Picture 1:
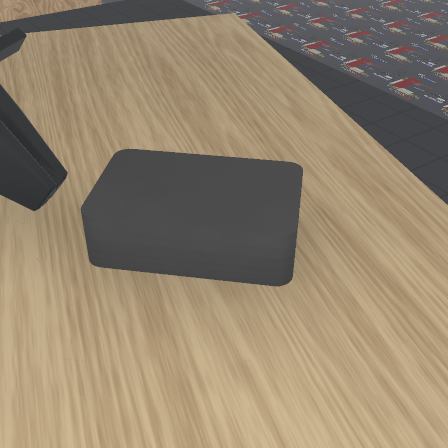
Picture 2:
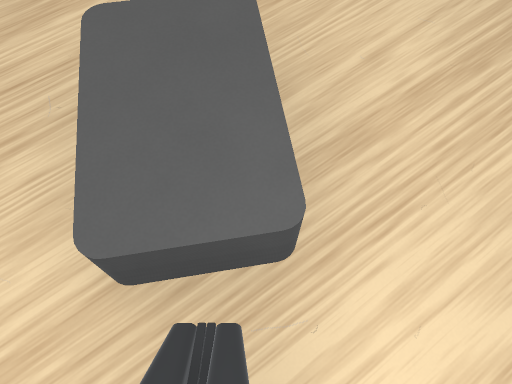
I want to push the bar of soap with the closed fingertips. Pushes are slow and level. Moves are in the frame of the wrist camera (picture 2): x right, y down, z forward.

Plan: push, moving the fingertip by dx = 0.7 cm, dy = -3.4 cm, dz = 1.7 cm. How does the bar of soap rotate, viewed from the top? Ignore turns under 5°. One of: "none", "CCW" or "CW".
CCW

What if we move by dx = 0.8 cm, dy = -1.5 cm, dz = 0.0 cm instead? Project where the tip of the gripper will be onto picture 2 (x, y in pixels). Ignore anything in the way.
(247, 283)
